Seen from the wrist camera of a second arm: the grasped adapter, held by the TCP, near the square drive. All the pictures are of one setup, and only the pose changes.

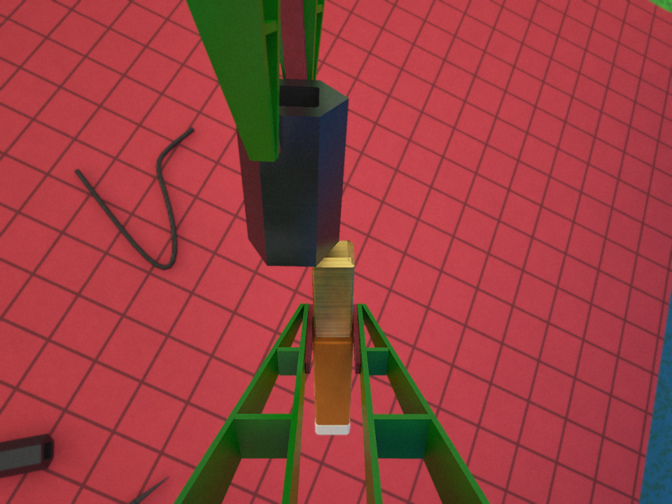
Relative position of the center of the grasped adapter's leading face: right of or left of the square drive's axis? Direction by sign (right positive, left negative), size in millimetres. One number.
-11.8
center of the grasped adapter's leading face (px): (293, 240)

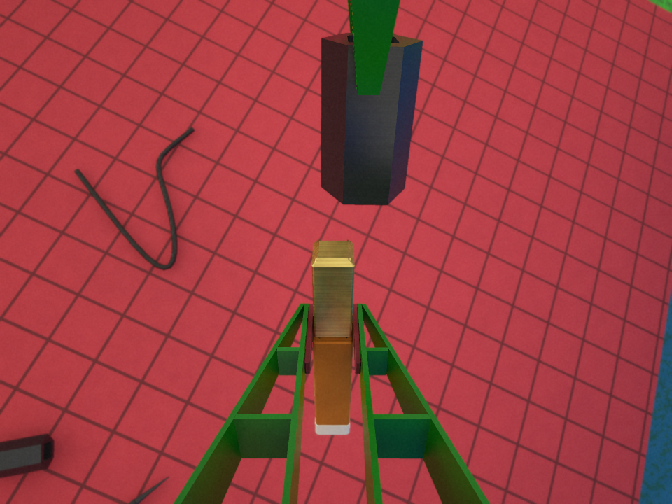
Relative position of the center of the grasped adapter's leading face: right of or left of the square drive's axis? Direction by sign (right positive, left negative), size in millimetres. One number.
+8.7
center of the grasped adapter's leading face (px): (362, 188)

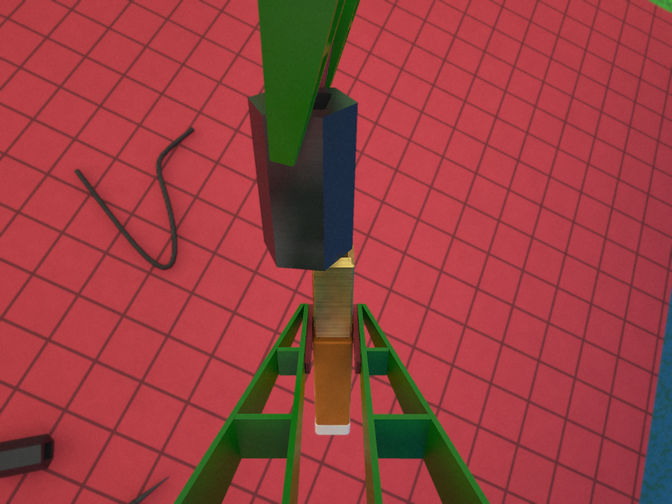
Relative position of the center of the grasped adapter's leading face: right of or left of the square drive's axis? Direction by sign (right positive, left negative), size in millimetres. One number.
-7.7
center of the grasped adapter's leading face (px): (307, 245)

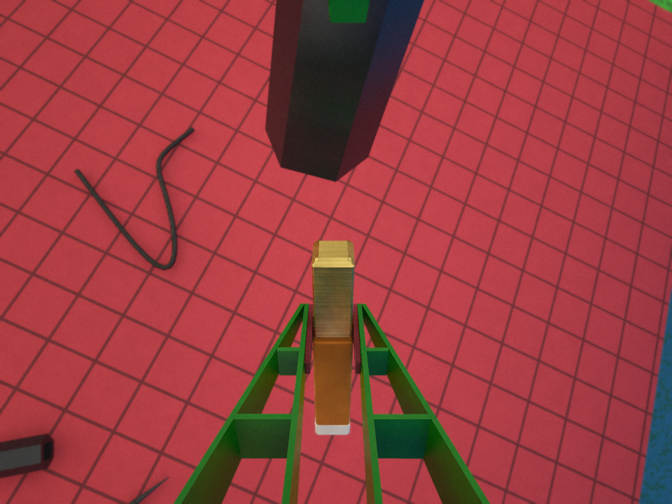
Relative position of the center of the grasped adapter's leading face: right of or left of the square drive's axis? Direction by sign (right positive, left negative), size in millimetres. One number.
-4.3
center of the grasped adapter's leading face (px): (316, 144)

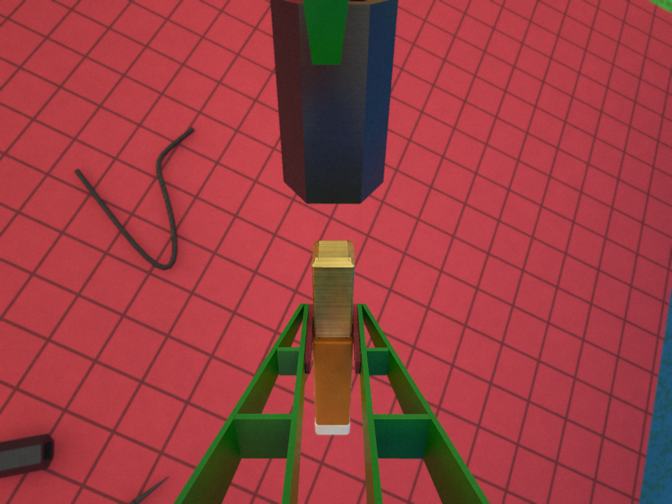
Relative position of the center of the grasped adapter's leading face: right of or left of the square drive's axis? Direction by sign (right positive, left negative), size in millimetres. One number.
0.0
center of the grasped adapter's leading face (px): (333, 182)

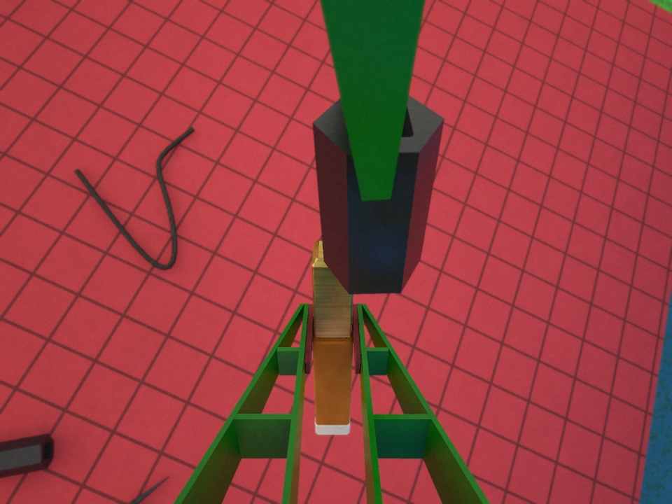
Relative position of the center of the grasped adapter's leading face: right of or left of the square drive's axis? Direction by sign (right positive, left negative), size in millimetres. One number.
+11.4
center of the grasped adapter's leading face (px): (372, 261)

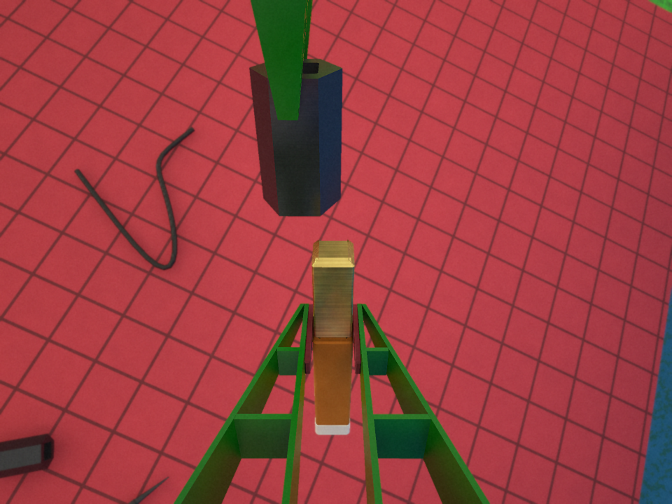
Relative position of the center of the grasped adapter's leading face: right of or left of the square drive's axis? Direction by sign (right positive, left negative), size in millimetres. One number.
-9.7
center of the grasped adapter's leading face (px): (302, 199)
